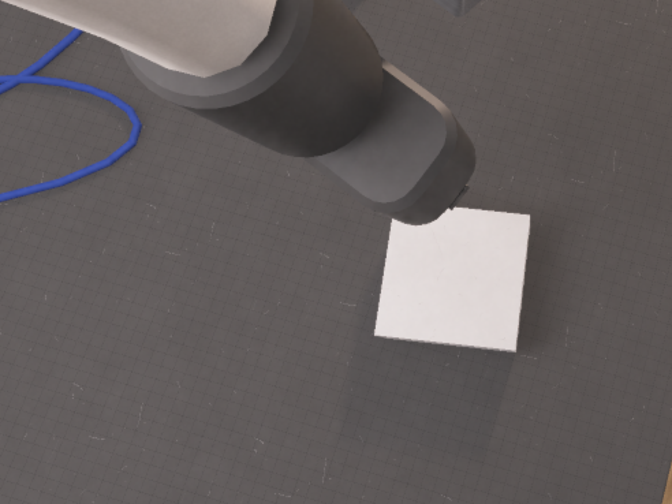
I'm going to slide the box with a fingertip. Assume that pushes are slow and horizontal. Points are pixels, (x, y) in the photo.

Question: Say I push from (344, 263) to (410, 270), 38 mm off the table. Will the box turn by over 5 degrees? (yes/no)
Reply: no
